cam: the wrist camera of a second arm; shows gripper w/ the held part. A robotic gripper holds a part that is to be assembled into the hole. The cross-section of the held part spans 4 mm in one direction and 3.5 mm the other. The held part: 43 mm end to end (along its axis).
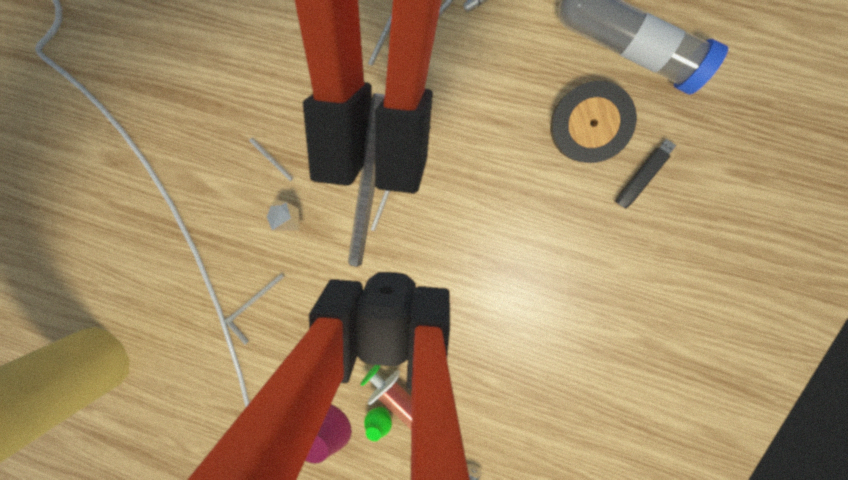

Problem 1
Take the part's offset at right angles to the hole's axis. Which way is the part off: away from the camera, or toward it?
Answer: away

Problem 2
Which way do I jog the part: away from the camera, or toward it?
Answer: toward

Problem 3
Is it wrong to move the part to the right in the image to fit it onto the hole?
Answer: No

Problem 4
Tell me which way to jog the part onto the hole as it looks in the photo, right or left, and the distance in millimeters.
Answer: Right, 8.5 millimeters

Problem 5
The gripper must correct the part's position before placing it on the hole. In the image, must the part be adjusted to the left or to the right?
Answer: To the right

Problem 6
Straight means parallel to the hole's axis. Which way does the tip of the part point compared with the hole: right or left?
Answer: Left

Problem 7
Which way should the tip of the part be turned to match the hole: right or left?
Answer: Right

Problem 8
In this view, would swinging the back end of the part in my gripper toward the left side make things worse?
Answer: No

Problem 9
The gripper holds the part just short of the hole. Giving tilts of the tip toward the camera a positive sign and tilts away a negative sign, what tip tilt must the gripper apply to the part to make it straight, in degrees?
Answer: +2.1°

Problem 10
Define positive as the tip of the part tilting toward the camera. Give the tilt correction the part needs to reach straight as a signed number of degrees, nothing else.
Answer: 2.1
